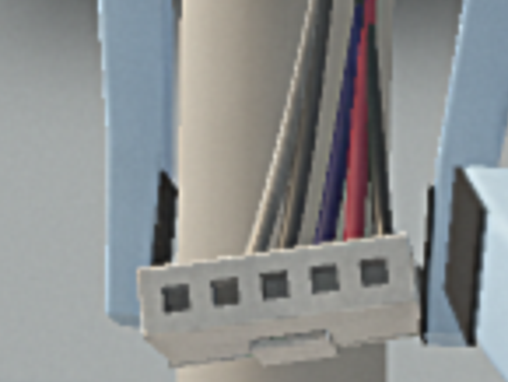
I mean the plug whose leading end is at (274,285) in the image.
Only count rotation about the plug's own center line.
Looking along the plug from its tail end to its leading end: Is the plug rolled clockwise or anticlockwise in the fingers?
Clockwise

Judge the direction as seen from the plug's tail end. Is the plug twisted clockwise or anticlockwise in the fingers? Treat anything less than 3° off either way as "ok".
Clockwise

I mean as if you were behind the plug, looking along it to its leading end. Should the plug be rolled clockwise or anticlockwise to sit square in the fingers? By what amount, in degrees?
Anticlockwise, 11°
